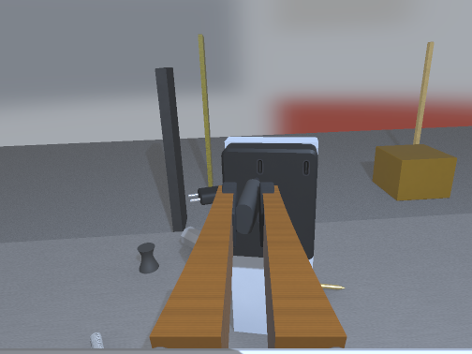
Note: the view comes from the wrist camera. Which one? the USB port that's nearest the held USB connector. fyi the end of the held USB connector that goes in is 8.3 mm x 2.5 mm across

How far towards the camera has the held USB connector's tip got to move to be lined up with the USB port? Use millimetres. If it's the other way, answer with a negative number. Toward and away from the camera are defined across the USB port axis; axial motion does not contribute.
-6

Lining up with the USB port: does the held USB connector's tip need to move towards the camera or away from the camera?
away

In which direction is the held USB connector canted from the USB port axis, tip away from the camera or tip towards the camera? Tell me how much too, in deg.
towards, 8°

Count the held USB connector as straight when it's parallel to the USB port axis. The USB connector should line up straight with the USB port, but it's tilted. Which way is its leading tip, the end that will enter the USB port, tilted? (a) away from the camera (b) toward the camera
b
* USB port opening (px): [259, 166]
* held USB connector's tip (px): [256, 185]
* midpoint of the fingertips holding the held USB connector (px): [248, 198]
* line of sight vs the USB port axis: 20°
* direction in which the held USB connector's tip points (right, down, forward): [0.21, -0.44, 0.88]
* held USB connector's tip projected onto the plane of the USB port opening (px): [265, 159]
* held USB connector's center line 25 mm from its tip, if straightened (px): [249, 208]
